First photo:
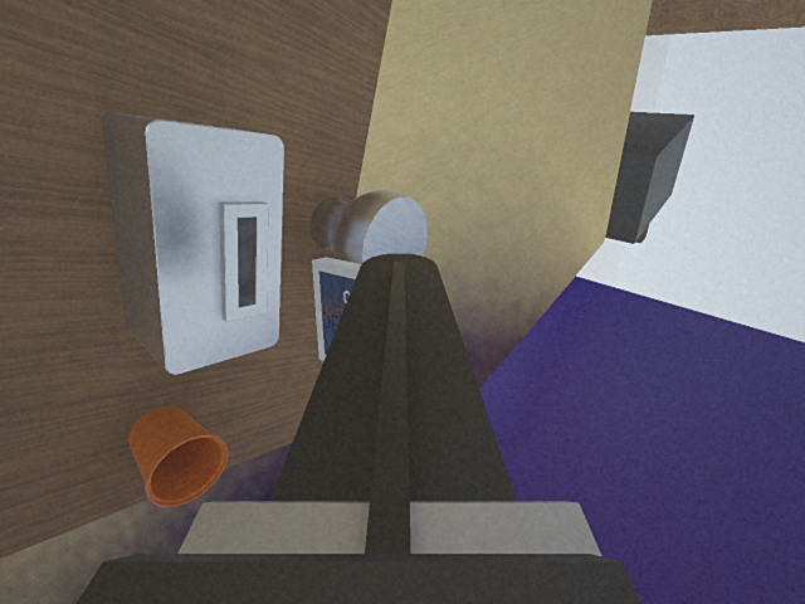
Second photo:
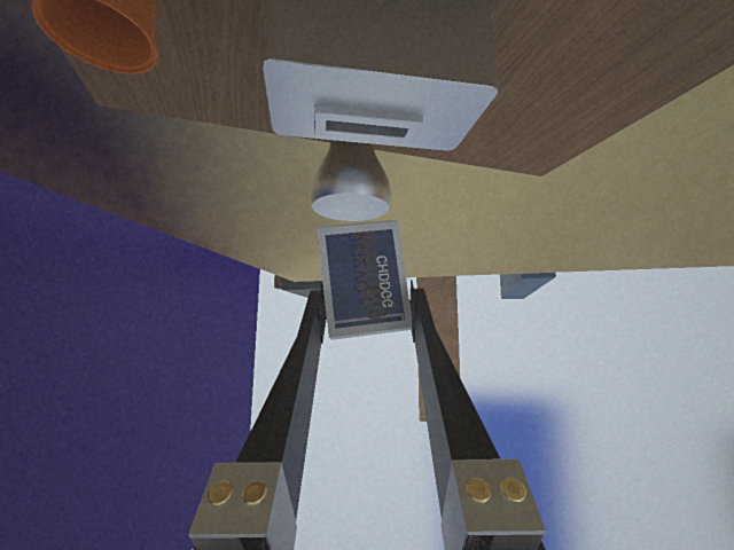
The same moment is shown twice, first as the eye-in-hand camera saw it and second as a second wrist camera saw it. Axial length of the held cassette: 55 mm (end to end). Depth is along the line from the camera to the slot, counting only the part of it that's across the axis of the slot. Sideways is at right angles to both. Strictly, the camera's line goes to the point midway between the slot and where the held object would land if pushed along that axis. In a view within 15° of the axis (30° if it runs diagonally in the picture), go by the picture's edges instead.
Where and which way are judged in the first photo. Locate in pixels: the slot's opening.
[247, 263]
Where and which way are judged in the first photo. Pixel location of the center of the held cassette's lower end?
[320, 308]
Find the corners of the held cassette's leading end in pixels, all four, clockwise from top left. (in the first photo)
[312, 262], [321, 260], [327, 350], [319, 354]
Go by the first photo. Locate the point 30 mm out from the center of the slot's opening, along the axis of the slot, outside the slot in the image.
[285, 283]
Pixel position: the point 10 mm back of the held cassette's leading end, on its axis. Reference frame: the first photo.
[337, 314]
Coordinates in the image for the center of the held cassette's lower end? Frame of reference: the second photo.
[357, 224]
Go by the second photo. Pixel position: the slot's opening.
[366, 129]
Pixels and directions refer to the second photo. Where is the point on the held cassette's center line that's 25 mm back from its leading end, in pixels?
[363, 273]
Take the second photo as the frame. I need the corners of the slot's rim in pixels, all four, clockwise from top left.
[326, 120], [408, 128], [404, 138], [325, 130]
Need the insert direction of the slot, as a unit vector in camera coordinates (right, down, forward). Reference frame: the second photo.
[0.01, -0.98, 0.18]
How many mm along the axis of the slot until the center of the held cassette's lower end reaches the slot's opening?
51.4 mm
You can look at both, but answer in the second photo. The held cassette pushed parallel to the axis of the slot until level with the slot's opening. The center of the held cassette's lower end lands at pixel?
[358, 131]
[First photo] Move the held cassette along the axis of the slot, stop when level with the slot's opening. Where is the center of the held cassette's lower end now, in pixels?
[252, 271]
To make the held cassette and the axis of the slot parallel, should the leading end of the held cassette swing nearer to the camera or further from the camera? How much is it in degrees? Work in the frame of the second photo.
2 degrees further
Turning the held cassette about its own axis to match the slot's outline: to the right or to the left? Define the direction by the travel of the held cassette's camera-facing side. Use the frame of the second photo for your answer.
right
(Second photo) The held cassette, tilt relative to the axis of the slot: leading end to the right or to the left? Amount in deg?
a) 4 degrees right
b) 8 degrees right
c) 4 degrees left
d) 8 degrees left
d
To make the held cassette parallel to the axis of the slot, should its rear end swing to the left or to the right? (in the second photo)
left
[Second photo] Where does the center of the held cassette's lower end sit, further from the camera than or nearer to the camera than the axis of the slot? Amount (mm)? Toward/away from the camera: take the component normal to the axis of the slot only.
1.6 mm further
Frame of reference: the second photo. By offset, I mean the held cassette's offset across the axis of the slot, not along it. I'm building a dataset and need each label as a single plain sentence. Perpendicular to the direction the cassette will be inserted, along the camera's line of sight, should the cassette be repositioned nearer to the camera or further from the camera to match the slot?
It should be repositioned nearer to the camera.
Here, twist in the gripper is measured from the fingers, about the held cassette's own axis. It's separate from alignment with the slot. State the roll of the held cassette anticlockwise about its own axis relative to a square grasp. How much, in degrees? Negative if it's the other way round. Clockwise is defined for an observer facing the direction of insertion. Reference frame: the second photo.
-7
